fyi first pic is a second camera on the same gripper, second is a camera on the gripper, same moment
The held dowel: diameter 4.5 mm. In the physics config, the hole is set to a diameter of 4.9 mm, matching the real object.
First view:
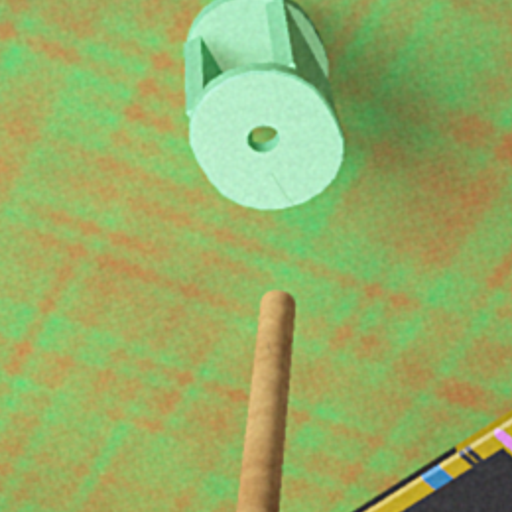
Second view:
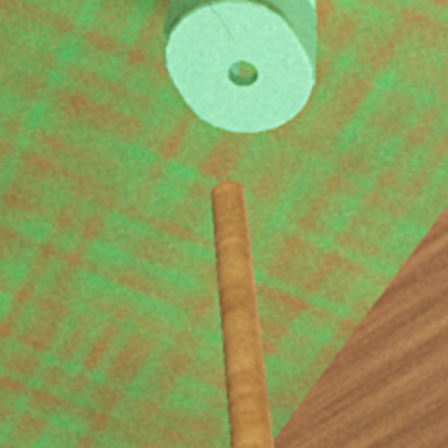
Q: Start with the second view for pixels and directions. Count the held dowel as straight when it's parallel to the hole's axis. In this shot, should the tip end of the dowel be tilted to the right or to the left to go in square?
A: It should be tilted to the right.

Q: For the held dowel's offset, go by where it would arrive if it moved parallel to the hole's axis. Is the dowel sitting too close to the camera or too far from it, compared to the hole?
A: Too close
